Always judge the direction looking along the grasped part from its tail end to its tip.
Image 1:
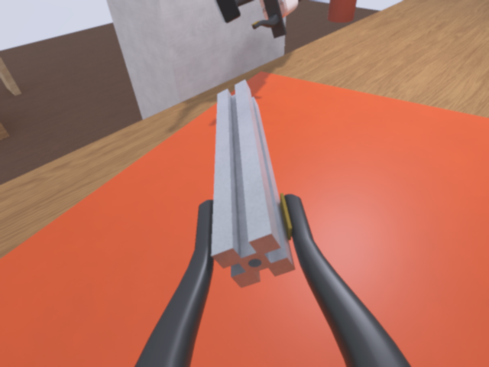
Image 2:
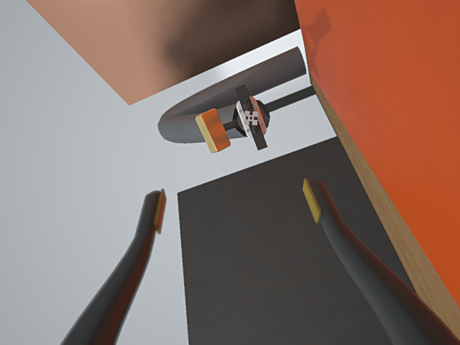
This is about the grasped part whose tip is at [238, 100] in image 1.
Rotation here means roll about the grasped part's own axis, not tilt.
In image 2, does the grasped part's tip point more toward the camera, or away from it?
Toward
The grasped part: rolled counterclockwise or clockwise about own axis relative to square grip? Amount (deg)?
Counterclockwise, 24°
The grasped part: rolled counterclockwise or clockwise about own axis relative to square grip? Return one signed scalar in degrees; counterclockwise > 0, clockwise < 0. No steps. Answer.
24
